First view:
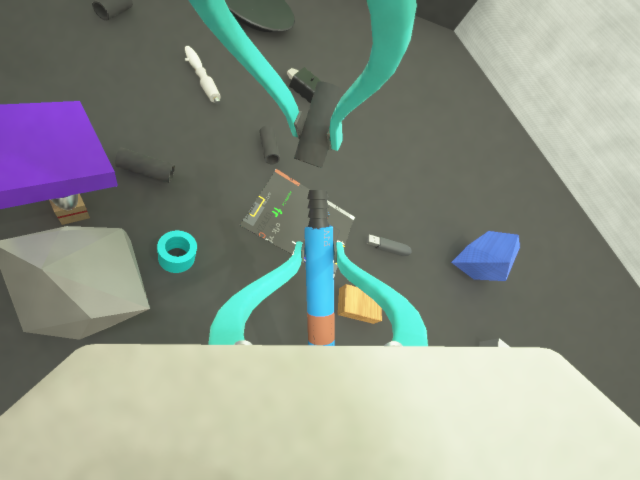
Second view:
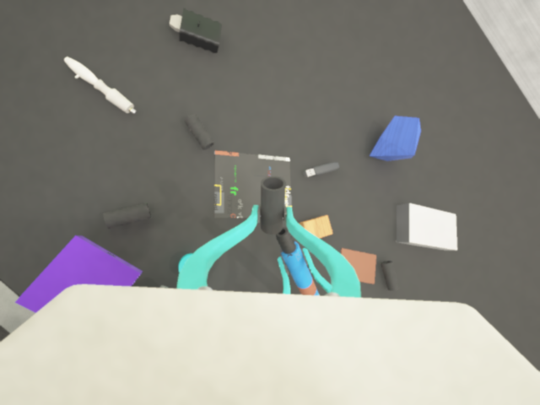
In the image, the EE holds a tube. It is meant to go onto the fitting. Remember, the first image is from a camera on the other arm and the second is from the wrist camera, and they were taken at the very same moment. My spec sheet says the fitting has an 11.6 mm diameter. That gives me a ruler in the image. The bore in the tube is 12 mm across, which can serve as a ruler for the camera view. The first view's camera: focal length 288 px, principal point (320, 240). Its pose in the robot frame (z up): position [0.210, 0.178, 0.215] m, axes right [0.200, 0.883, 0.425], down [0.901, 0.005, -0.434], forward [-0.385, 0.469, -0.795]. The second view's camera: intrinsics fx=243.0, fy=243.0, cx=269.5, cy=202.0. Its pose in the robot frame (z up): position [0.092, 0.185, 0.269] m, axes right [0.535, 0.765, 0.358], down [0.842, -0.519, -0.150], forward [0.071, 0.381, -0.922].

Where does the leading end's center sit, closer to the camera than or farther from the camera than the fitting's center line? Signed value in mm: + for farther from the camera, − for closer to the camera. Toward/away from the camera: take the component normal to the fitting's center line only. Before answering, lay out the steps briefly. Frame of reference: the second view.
The second view: leading end at (271, 226), fitting at (281, 231)
The first view: leading end at (307, 163), fitting at (317, 189)
Let g be the gap along the axis, d the offset away from the second view's camera, and s the offset to the right in the second view
s ≈ -5.0 mm
In the second view it looks 6.1 mm out along the axis: 0.71 g + 0.71 d + 0.01 s = 6.1
In the first view it looks 13.2 mm out along the axis: 1.0 g = 13.2
Solving: g = 13.2 mm, d = -4.5 mm
Final answer: -4.5

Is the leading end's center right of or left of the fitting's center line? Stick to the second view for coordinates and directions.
left

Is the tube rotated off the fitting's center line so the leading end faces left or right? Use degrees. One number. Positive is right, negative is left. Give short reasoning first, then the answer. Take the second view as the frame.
Leading end at (271, 226)
30 mm back along its center line: (273, 191)
If it were straight, that would be at (255, 193)
The difference has a component of 16.7 px right
At about 1.65 px/mm, that's 16.7 / 1.65 = 10.1 mm
Its tail end leans asin(10.1 / 30) = 20° that way, so its leading end points left
Final answer: -20
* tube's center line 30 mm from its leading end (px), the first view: (327, 102)
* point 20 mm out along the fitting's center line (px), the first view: (316, 150)
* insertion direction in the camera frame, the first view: [0.02, 0.98, 0.17]
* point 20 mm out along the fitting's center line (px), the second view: (273, 212)
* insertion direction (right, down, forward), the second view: [0.32, 0.72, 0.61]
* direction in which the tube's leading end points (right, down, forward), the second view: [-0.03, 0.77, 0.64]
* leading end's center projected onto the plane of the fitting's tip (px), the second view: (277, 238)
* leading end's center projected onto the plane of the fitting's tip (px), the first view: (308, 190)
